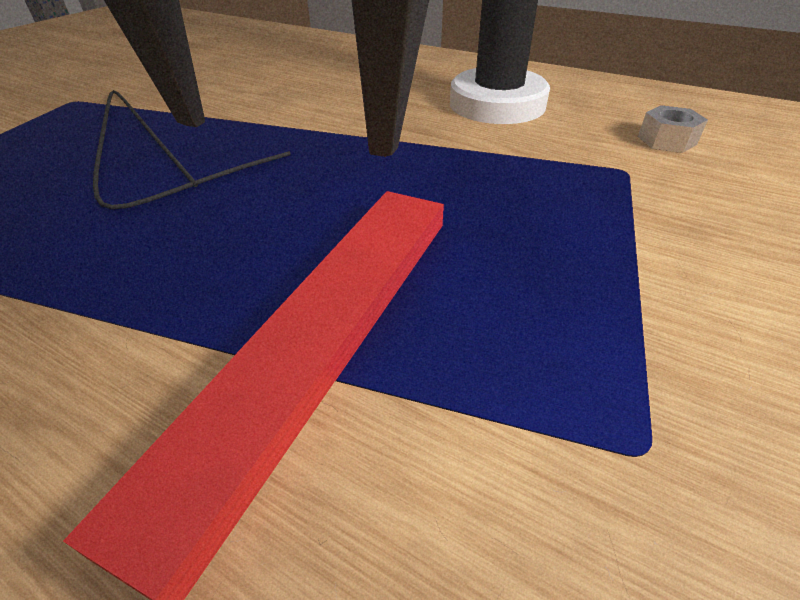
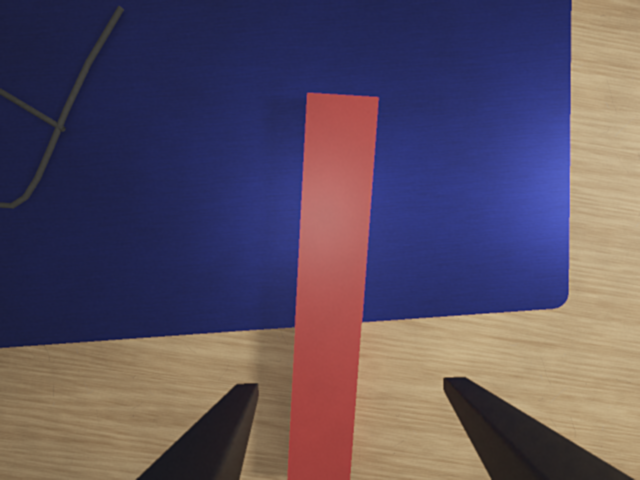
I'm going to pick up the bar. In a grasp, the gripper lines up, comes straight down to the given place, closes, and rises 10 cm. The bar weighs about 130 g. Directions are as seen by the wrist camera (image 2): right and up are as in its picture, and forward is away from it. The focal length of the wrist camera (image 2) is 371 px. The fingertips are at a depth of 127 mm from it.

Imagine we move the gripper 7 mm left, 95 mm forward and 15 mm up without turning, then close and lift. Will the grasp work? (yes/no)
yes
